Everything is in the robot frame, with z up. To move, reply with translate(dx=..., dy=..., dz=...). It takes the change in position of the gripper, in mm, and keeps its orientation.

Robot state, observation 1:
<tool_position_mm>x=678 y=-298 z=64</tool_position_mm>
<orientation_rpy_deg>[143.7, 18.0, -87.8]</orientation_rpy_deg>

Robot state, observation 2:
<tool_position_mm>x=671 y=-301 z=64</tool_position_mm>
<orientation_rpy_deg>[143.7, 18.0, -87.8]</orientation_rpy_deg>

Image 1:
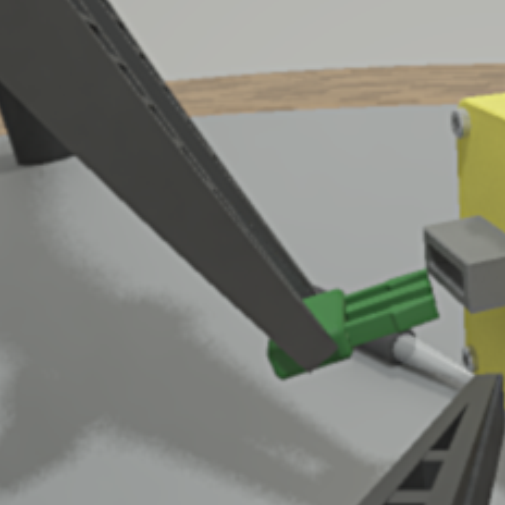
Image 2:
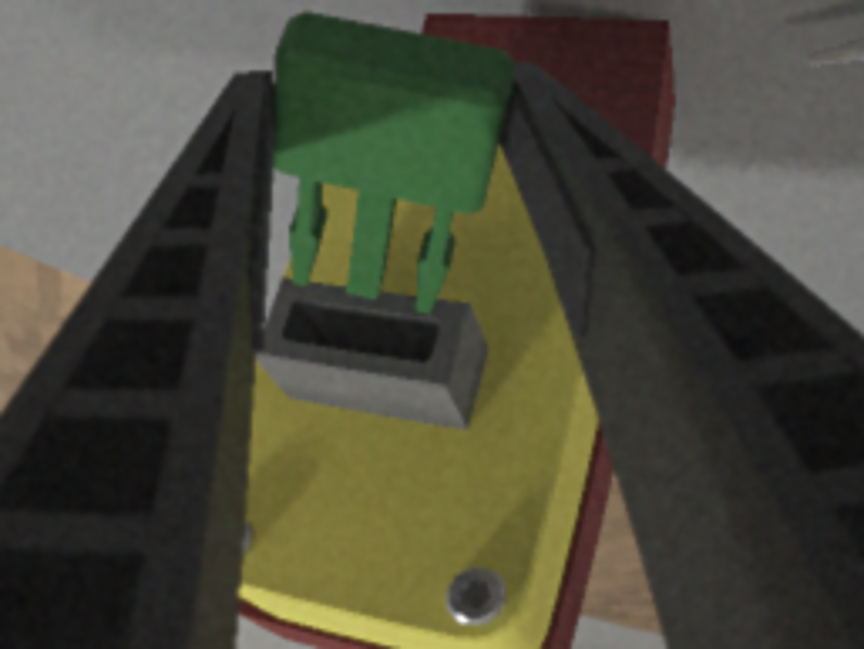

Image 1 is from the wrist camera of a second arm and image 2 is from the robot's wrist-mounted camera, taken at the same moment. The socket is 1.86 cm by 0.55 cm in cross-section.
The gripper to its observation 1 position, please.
translate(dx=7, dy=3, dz=0)

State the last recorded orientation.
[143.7, 18.0, -87.8]
